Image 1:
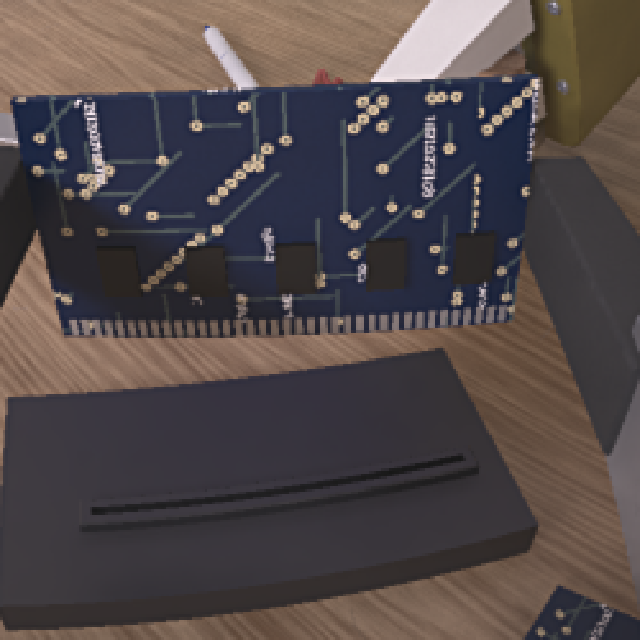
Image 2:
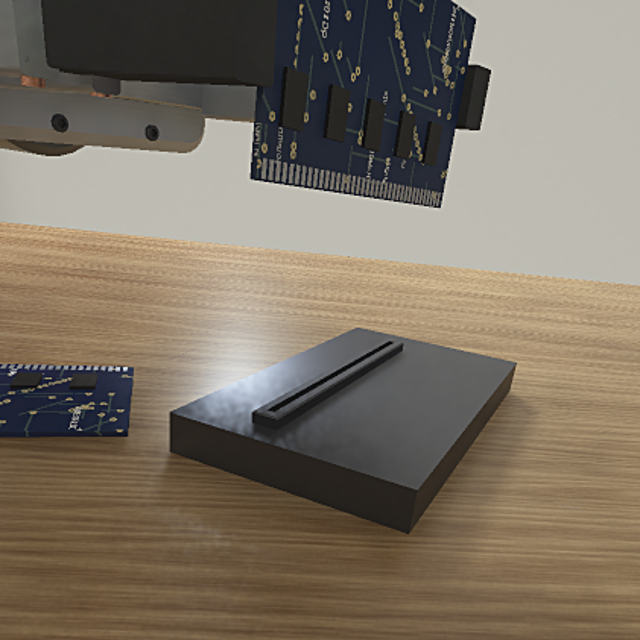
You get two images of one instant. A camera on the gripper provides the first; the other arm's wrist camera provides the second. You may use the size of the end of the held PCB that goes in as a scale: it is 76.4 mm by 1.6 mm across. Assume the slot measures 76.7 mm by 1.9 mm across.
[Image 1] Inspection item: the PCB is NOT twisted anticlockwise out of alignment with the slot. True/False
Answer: True
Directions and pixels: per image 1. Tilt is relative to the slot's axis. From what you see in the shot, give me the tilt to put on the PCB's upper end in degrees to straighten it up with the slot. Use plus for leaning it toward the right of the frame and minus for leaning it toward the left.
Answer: 3°
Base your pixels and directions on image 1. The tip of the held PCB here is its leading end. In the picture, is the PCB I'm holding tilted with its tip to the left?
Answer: No
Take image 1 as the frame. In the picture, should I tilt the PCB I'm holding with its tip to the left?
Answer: Yes
